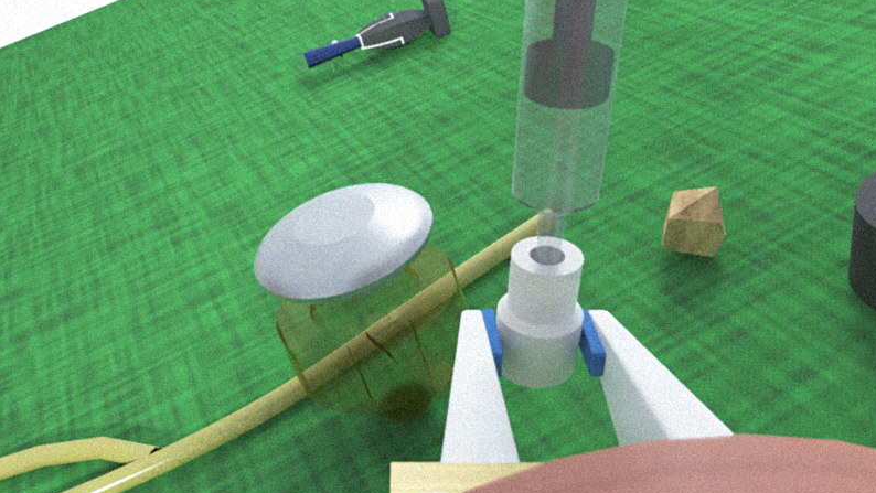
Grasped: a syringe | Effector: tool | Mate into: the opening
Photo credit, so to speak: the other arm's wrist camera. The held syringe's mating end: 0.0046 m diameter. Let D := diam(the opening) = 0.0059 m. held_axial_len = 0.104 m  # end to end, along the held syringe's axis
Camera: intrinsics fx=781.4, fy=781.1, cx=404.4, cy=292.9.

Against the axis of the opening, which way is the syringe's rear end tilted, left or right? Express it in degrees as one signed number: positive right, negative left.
-1
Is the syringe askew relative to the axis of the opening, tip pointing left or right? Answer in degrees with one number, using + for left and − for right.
-1
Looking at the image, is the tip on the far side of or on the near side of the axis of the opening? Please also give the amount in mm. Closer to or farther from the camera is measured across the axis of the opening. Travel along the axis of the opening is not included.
Near side, 1.1 mm
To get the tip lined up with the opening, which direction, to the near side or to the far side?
Far side
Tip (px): x=547, y=258
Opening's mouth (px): x=547, y=255
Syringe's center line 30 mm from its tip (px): x=567, y=78
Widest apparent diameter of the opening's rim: 37 px
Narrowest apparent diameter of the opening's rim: 19 px
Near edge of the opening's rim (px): x=546, y=265
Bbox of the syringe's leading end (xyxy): [536, 252, 559, 264]
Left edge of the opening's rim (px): x=529, y=253
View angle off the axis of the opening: 57 deg
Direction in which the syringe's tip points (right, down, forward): [0.01, 0.81, 0.58]
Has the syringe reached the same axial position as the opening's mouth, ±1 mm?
Yes
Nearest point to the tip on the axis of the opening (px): x=547, y=254
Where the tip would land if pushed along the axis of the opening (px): x=547, y=259
